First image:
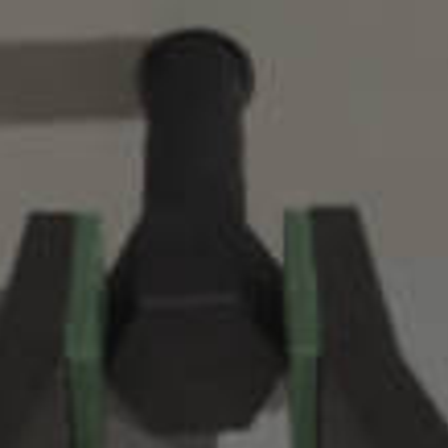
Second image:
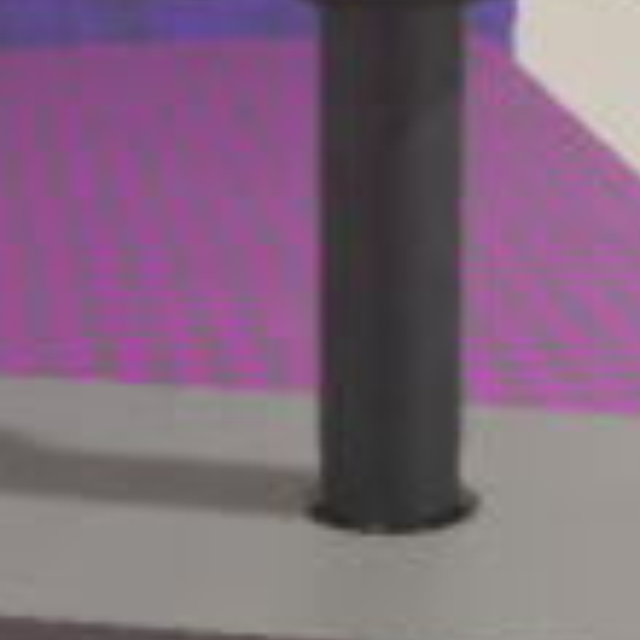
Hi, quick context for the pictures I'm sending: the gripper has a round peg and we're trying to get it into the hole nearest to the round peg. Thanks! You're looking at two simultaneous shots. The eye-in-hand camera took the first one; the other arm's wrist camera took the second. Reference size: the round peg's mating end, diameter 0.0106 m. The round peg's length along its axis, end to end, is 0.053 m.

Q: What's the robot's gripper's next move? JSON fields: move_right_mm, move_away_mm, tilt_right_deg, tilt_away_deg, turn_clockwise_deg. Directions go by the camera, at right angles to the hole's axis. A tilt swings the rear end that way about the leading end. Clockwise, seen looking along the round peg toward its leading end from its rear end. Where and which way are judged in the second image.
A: {"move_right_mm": -0.1, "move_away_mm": -0.4, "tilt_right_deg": 0, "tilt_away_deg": 0, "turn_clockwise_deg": 0}
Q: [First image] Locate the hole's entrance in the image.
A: (194, 80)
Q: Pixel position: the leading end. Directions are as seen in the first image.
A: (194, 77)
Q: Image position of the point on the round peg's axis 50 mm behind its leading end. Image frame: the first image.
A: (194, 350)
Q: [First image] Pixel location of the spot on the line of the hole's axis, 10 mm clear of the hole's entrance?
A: (195, 126)
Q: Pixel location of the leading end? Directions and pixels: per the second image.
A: (389, 497)
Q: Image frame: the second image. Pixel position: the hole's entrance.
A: (388, 501)
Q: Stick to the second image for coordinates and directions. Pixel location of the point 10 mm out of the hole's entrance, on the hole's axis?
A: (389, 373)
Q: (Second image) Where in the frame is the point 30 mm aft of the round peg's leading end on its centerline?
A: (391, 102)
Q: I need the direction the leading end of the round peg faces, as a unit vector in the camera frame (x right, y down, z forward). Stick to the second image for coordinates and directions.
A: [-0.03, 0.91, 0.41]
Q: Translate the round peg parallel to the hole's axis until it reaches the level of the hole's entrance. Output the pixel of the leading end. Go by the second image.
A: (389, 499)
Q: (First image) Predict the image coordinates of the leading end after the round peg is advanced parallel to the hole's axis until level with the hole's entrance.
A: (194, 76)
